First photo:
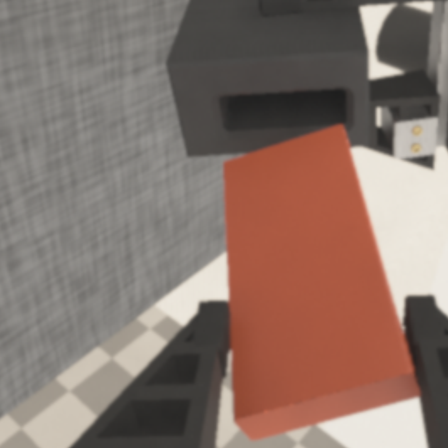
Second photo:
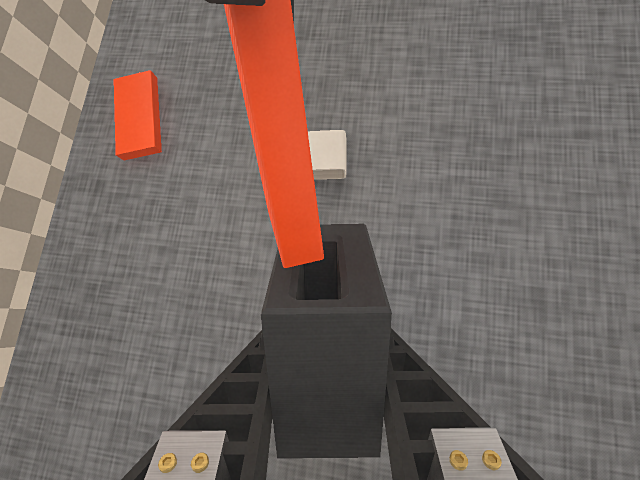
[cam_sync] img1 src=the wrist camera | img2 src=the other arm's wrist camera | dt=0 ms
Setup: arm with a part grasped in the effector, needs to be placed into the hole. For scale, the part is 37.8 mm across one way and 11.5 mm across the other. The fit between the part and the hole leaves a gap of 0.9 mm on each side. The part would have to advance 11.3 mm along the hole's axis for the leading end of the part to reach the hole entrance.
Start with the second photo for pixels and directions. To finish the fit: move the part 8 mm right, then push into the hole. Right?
No. Tilt the part's tail end 6 degrees right and 6 degrees away from the camera, pivoting on its leading end. Turn it 14 degrees clockwise, as seen from its tail end. Then make that move, and slide it straight in.

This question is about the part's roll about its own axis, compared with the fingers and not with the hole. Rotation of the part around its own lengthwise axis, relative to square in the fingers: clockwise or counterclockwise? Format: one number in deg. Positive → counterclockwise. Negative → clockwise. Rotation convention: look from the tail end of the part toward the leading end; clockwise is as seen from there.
+15
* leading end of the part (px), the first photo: (287, 156)
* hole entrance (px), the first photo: (283, 113)
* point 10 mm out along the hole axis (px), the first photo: (283, 131)
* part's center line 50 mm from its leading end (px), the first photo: (309, 291)
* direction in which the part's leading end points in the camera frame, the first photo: [-0.13, -0.67, 0.73]
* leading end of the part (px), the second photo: (292, 231)
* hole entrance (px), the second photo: (319, 261)
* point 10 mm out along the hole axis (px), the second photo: (318, 234)
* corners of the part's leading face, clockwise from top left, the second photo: (267, 210), (299, 203), (325, 259), (283, 268)
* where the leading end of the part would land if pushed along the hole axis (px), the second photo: (294, 263)
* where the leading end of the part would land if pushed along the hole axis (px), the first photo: (287, 135)

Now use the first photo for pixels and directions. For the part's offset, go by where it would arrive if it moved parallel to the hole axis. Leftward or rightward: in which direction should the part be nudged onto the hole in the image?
Leftward

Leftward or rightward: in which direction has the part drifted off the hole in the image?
Rightward
